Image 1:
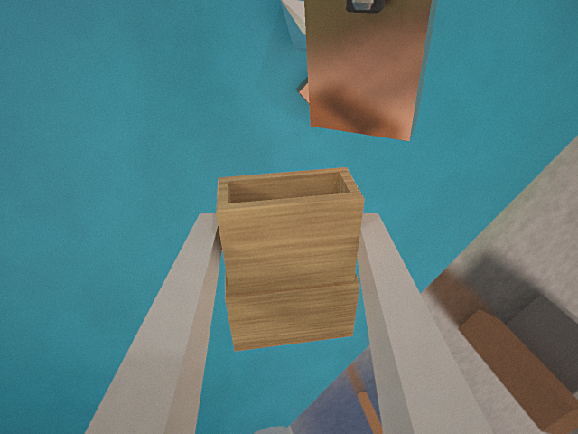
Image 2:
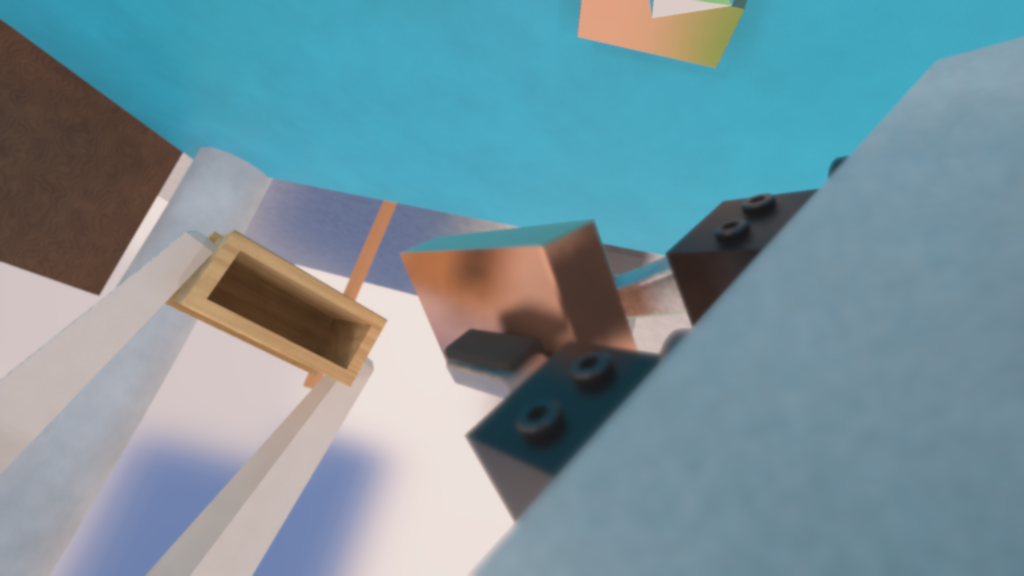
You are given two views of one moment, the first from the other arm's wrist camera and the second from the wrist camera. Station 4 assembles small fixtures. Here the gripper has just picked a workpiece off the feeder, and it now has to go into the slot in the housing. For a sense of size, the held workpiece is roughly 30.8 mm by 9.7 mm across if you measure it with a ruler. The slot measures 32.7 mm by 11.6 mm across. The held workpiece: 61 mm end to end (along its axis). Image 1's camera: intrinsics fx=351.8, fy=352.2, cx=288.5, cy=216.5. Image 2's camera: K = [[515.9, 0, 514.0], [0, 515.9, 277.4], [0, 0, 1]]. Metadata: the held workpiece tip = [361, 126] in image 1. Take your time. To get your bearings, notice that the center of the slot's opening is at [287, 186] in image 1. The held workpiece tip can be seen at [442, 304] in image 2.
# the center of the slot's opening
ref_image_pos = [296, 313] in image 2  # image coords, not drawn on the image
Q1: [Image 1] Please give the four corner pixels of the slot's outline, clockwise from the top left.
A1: [228, 181], [339, 172], [350, 192], [228, 203]

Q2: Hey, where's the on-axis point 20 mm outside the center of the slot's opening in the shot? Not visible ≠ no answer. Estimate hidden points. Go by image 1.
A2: [285, 116]

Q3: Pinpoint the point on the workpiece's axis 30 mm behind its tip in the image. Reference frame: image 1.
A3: [368, 19]

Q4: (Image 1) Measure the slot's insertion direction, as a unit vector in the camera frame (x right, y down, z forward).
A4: [0.02, 0.81, 0.59]

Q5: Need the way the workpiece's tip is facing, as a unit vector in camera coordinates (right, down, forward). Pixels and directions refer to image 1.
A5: [0.08, 0.74, 0.66]

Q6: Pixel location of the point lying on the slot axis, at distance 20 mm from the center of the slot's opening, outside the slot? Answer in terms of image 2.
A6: [322, 318]

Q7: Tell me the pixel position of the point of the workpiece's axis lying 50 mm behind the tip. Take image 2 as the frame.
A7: [559, 327]

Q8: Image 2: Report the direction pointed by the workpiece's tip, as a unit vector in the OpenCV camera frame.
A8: [-0.49, -0.03, 0.87]

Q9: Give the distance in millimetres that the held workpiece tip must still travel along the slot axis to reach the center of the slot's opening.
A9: 9 mm

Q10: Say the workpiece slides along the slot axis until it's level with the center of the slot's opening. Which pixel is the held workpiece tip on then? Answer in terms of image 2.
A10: [425, 302]

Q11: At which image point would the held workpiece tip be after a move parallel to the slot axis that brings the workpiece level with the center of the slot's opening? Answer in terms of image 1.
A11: [359, 152]

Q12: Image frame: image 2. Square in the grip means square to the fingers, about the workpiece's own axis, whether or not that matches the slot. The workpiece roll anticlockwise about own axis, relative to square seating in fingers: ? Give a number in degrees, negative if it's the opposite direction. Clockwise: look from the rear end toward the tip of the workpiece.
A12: -6.6

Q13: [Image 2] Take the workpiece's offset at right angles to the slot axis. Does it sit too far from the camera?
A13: Yes.

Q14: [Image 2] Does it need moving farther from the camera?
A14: No.

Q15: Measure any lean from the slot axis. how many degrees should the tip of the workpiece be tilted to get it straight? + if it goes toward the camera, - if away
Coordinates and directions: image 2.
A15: +6.3°

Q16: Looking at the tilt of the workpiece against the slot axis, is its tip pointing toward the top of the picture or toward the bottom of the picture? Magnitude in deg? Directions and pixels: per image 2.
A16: Up, 2.9 degrees

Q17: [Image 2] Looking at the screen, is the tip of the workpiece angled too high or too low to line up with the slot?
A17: Too high

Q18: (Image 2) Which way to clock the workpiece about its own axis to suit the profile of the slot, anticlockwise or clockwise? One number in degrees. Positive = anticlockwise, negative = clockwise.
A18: 34.3

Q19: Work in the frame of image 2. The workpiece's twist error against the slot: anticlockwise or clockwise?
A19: The twist error is clockwise.

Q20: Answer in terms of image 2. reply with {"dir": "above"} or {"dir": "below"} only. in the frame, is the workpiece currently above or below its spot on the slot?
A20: {"dir": "above"}

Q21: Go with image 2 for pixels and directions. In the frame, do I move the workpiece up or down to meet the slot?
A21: down
